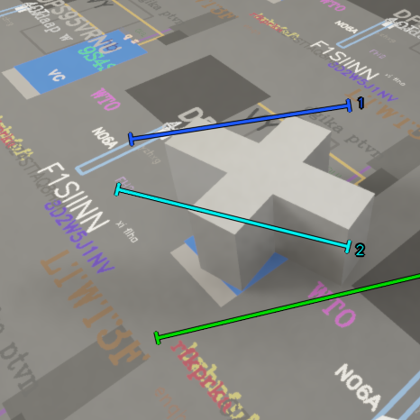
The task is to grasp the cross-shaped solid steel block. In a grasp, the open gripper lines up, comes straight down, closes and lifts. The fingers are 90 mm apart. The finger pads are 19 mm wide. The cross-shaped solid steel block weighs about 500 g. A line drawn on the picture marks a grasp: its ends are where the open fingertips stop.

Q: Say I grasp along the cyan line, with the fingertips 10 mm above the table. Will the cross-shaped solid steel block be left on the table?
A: Yes
